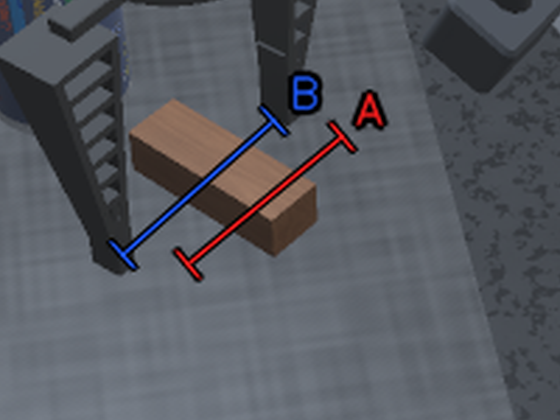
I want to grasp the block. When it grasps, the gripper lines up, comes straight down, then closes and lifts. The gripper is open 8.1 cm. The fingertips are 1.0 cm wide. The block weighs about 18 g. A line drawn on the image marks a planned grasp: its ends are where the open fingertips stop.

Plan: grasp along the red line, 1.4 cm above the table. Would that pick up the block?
Yes
